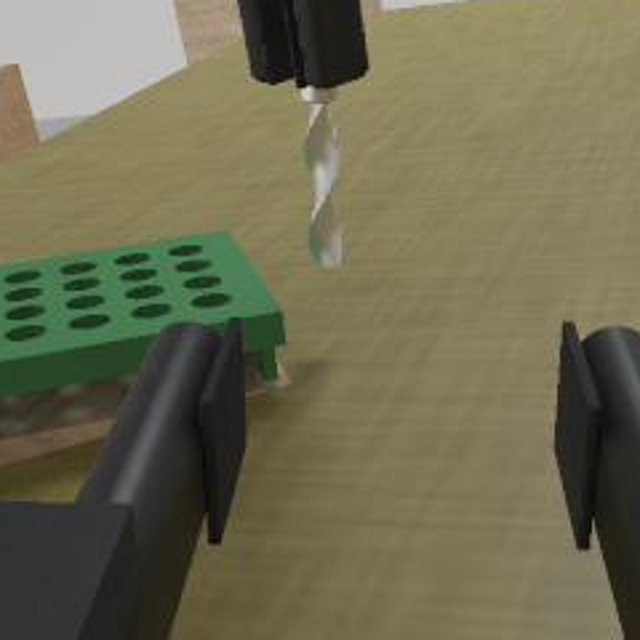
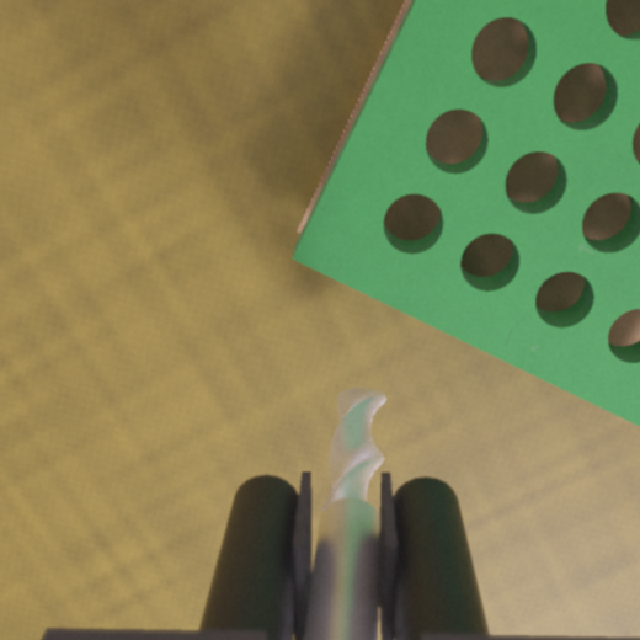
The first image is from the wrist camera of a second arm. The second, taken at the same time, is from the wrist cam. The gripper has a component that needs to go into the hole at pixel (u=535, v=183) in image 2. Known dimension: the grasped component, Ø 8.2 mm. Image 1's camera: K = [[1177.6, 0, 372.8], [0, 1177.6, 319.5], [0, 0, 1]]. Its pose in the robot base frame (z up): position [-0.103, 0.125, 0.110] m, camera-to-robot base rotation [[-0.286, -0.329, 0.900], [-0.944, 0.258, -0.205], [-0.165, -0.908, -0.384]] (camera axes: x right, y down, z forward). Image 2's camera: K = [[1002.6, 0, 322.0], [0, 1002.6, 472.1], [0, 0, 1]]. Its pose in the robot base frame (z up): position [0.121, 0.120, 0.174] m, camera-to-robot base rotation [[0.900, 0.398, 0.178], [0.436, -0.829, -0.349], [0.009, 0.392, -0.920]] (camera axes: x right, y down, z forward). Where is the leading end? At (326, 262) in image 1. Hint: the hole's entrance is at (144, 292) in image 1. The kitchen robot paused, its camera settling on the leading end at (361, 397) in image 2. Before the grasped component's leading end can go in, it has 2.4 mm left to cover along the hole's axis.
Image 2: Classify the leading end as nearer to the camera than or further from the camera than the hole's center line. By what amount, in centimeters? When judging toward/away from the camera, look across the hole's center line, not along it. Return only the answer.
2.54 cm further
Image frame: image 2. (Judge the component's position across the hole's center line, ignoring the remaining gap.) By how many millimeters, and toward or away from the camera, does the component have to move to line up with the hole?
25.4 mm toward the camera.
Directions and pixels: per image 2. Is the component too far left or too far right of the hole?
left
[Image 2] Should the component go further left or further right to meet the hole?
right
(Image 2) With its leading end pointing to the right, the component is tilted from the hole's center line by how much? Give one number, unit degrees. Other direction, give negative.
3
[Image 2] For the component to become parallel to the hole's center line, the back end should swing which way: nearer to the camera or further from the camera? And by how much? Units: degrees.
1 deg nearer
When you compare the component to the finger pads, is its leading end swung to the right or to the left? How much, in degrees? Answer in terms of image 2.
3 deg right
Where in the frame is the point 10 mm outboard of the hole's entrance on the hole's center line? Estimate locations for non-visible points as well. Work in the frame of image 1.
(137, 251)
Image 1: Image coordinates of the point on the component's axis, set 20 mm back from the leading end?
(322, 179)
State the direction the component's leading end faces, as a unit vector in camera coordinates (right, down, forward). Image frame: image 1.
[0.03, 0.93, 0.37]
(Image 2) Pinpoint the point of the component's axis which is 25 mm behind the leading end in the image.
(355, 473)
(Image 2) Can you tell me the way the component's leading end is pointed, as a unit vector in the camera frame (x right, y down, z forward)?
[0.07, -0.49, 0.87]
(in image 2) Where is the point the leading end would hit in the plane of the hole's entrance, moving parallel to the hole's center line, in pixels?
(361, 392)
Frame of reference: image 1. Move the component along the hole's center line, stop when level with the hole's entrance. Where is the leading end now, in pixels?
(327, 272)
